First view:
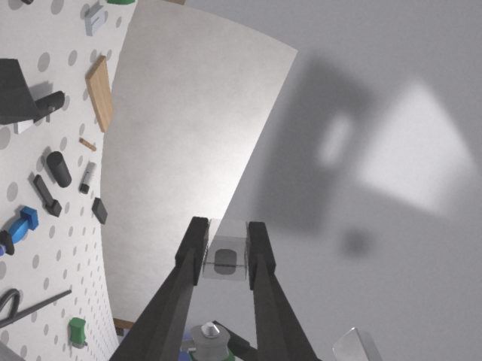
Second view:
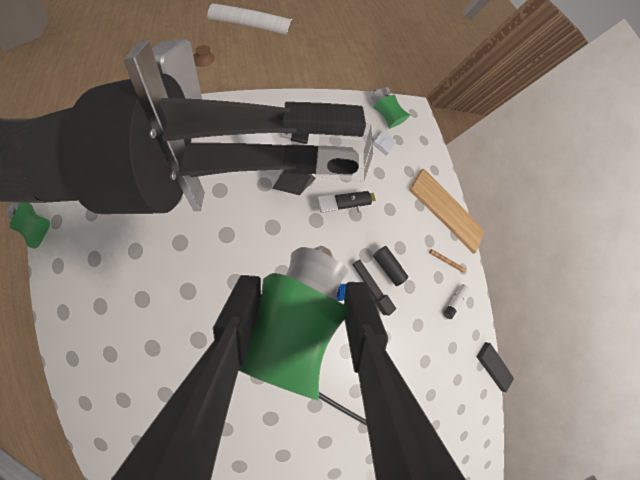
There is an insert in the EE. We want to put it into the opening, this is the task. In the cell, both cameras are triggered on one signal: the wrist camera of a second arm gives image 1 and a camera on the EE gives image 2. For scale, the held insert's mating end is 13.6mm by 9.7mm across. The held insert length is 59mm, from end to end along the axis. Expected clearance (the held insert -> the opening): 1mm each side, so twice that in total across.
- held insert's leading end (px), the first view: (210, 324)
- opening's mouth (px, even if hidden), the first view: (225, 267)
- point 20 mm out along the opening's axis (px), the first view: (222, 294)
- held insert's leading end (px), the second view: (324, 249)
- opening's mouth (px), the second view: (342, 166)
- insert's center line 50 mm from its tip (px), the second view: (279, 360)
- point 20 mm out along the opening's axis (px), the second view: (342, 200)
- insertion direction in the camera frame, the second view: [0.06, -0.89, 0.44]
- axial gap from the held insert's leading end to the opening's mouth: 4.15 cm
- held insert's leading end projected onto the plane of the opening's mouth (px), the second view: (329, 173)
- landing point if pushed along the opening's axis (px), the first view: (212, 271)

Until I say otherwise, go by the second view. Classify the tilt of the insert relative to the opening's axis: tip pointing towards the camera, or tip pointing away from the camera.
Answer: away

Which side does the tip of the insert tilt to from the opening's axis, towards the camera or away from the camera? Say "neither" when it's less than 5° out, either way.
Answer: neither

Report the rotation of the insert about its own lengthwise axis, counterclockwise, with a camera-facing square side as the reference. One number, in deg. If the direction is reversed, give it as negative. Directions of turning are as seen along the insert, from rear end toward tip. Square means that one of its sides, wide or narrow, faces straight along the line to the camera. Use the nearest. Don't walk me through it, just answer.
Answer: -18

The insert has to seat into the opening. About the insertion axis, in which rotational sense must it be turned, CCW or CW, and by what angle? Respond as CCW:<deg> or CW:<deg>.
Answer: CCW:23

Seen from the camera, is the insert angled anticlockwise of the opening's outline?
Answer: No

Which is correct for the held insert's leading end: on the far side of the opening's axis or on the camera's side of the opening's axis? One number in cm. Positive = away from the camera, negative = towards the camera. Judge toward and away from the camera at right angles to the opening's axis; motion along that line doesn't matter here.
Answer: +0.59

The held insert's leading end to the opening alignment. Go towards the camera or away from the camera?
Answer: towards

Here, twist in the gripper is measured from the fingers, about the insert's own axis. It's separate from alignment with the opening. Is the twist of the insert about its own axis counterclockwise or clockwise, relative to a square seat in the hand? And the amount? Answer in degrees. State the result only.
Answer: clockwise, 23°

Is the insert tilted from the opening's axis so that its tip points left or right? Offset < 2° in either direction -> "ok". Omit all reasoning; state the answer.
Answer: right

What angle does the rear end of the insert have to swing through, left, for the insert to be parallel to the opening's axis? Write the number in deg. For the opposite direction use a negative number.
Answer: -17

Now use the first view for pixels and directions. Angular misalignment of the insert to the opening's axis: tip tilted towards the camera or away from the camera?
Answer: away

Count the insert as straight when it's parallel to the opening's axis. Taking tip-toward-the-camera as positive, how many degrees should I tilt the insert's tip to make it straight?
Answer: 17 degrees

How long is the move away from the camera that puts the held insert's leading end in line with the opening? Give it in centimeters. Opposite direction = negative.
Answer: +0.57
